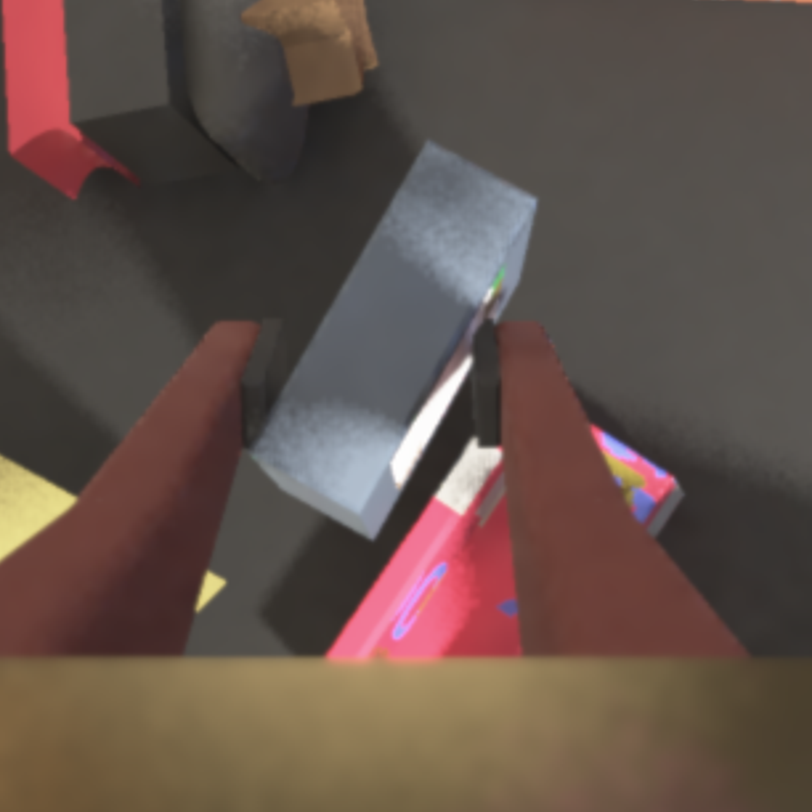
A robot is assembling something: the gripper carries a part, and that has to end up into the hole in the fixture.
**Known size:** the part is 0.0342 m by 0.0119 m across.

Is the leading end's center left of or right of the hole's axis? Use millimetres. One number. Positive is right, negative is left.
-8.8

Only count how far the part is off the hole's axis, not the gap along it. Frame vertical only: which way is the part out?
Toward the top

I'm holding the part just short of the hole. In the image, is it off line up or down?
up

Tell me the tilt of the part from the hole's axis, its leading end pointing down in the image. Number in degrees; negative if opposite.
-3

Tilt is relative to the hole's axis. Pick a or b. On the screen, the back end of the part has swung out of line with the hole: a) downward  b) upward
a

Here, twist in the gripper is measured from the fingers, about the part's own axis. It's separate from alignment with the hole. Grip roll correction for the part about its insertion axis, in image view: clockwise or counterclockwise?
counterclockwise

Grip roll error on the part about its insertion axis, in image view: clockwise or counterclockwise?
clockwise

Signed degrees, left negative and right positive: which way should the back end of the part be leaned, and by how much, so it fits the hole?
-13°

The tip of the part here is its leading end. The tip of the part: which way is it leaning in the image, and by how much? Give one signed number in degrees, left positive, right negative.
13°

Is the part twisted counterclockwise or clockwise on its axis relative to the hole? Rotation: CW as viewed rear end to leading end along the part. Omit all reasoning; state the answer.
counterclockwise

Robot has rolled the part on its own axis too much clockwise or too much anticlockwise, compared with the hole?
anticlockwise

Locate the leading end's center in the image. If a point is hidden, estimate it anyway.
(401, 384)

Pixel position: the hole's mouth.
(482, 587)

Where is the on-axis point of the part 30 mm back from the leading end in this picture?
(395, 336)

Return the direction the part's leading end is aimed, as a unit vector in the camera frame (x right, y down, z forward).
[0.00, 0.17, 0.99]

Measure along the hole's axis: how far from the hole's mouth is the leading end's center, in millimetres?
Can't tell exactly from nearly end-on: roughly 0 to 15 mm. A look from the side would settle it.

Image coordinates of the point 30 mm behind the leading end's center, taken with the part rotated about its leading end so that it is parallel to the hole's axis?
(326, 324)

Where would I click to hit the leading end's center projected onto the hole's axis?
(478, 586)

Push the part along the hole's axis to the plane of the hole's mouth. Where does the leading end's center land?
(407, 388)
